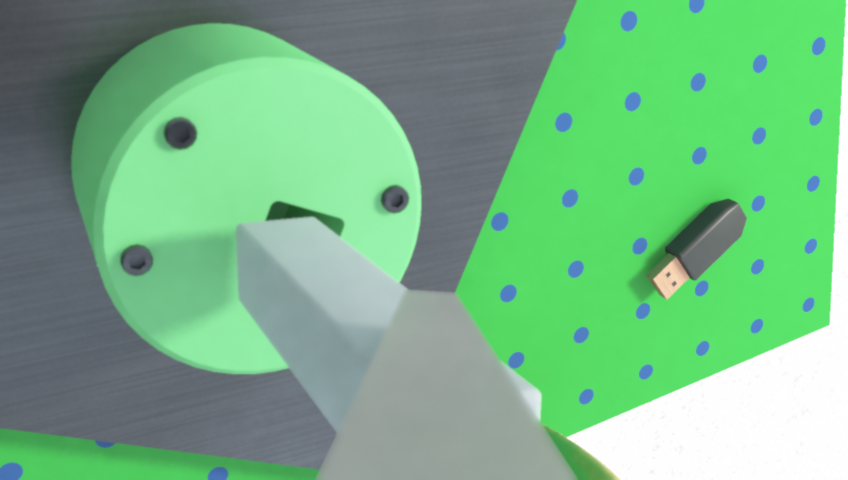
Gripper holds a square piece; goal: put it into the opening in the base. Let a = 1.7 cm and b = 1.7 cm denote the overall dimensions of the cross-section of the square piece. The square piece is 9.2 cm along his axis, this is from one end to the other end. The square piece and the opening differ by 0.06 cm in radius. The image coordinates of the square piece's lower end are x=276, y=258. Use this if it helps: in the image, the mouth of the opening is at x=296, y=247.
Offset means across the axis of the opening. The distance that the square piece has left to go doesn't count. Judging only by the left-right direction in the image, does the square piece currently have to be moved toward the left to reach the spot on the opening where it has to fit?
No
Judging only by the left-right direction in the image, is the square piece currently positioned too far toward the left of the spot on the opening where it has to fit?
Yes
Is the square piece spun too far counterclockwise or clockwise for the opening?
Counterclockwise
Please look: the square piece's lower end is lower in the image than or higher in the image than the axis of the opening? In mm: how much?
3 mm higher
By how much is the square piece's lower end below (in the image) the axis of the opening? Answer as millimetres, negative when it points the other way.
-3
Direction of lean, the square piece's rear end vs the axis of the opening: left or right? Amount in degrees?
0.2° left
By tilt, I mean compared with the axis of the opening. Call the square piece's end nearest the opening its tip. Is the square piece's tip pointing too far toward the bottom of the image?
Yes
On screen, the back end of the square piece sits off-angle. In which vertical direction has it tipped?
Up
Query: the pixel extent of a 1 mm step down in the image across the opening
4.2
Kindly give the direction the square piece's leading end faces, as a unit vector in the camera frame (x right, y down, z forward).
[-0.41, -0.25, 0.88]
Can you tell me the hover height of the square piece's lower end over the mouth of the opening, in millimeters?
11
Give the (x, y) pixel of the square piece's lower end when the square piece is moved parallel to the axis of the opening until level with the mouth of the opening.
x=262, y=239
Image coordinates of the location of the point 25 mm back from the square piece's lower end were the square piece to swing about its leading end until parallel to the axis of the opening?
x=314, y=306
